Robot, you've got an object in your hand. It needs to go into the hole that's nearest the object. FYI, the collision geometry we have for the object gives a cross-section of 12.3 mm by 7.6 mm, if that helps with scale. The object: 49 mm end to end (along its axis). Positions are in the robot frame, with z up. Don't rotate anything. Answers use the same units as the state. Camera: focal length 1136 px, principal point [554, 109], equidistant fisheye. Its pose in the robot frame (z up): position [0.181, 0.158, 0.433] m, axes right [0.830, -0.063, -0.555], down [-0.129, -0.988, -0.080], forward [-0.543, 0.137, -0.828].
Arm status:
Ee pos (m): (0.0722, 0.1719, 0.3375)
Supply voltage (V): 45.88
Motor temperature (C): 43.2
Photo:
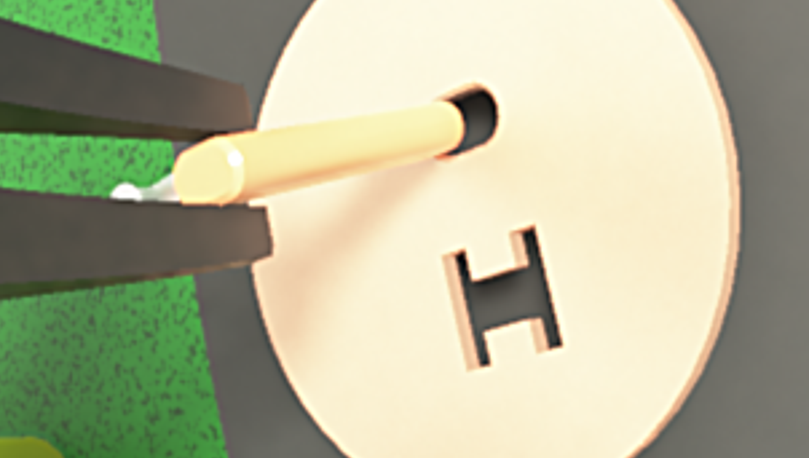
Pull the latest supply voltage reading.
45.88 V
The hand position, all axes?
(0.0722, 0.1719, 0.3375)
